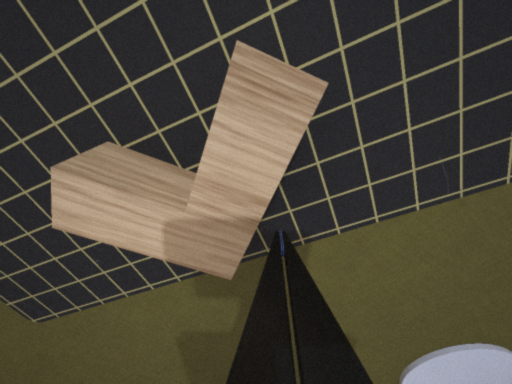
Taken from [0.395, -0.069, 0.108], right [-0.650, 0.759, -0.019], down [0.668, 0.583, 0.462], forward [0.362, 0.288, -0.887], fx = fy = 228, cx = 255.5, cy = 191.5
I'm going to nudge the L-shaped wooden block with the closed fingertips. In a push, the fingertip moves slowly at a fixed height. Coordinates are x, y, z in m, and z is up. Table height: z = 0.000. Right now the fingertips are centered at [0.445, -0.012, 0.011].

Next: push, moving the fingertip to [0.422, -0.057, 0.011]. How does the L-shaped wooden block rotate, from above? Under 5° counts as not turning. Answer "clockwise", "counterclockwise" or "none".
counterclockwise

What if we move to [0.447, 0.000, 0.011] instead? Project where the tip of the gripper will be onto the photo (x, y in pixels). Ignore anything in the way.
[292, 247]
